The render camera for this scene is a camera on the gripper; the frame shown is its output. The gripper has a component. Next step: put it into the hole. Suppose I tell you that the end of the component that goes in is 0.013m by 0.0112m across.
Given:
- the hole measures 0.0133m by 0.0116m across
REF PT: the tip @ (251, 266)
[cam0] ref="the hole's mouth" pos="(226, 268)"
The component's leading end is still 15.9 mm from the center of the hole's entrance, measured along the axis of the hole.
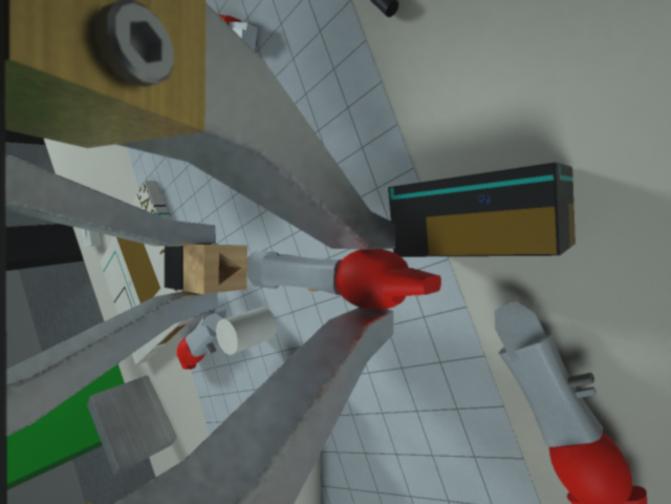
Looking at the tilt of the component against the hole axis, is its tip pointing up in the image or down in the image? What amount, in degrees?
Up, 0.7°
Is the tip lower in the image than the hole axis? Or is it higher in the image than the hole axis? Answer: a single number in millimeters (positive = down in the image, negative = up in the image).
-1.4
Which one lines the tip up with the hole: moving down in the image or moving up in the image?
Down
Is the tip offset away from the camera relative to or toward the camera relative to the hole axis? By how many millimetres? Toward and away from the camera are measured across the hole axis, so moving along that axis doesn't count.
Toward, 0.8 mm
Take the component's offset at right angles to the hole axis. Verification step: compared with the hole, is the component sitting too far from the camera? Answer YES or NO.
NO
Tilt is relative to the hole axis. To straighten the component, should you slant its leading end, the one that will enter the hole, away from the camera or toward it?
away
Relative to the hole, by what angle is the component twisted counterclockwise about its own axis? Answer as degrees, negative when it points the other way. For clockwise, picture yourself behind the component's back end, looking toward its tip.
0.0
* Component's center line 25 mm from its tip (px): (302, 271)
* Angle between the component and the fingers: 80.4°
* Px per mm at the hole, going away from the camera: 2.0
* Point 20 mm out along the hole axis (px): (260, 271)
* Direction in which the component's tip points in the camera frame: [-0.82, -0.05, 0.57]
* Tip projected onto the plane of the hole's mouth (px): (225, 264)
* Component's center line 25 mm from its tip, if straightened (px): (300, 270)
